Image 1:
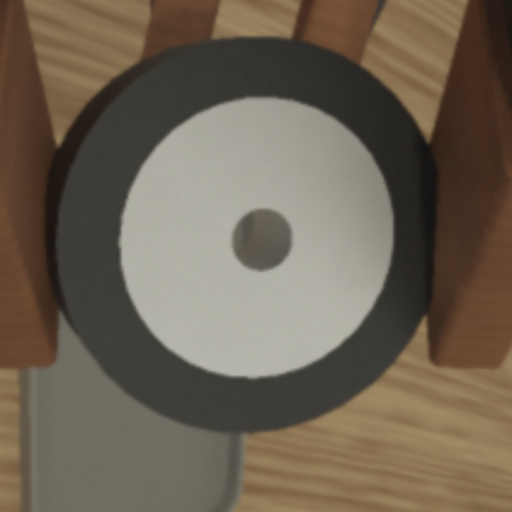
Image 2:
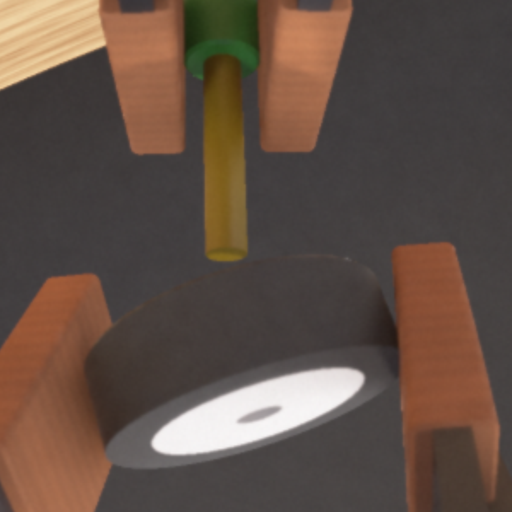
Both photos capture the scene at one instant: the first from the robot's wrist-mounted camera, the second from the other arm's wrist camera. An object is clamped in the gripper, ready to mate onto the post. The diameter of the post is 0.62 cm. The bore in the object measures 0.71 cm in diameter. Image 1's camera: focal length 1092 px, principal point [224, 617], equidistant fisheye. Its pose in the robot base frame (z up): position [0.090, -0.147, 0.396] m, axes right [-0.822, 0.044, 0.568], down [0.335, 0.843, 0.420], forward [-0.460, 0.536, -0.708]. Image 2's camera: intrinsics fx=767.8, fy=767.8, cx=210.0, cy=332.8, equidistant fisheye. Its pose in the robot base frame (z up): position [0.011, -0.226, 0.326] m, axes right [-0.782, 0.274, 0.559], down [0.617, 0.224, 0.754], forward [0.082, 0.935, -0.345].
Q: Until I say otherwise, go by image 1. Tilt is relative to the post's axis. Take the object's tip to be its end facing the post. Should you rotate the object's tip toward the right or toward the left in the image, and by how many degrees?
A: Toward the right, 17°
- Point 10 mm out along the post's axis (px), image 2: [228, 320]
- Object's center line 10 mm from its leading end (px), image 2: [252, 393]
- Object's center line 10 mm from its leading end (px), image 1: [252, 235]
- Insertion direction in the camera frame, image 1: [0.00, -0.54, 0.84]
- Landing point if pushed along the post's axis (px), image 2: [230, 260]
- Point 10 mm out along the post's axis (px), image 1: [226, 198]
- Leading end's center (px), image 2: [231, 330]
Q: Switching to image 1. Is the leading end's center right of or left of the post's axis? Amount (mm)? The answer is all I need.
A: Left, 0.1 mm
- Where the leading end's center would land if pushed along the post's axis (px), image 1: [226, 206]
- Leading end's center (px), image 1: [226, 223]
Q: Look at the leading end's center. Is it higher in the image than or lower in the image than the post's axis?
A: Lower
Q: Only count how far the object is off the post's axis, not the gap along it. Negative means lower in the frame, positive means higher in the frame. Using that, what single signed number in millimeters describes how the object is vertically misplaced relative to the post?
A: -3.0 mm
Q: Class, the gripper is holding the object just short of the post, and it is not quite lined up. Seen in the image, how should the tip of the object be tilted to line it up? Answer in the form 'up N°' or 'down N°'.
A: up 3°
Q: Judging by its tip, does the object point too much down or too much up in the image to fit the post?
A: down
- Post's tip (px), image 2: [226, 254]
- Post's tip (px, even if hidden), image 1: [226, 184]
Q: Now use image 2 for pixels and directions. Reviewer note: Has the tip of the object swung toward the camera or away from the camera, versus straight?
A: The tip has swung 7° away from the camera.
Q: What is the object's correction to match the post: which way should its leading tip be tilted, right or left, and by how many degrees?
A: Right, 16 degrees
